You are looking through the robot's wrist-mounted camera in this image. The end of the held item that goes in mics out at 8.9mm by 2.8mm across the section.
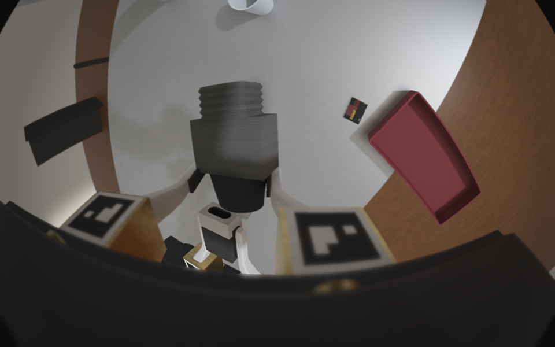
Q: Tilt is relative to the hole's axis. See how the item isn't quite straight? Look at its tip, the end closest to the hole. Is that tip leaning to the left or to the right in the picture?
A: Right
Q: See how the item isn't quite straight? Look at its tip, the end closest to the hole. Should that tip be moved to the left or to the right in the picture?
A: Left
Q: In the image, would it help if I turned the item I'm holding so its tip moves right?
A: No
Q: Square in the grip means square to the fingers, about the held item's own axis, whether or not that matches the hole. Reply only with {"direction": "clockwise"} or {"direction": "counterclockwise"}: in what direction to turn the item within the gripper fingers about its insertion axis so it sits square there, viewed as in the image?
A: {"direction": "counterclockwise"}
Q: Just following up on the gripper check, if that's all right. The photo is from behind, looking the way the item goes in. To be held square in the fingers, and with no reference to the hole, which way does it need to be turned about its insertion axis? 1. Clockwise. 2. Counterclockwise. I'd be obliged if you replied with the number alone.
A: 2
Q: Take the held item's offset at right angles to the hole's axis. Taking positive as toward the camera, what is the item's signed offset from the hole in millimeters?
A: +7.7 mm
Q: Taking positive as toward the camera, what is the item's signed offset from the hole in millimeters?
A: +7.7 mm
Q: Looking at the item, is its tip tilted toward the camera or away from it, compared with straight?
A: toward
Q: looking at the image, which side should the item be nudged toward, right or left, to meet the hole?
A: left
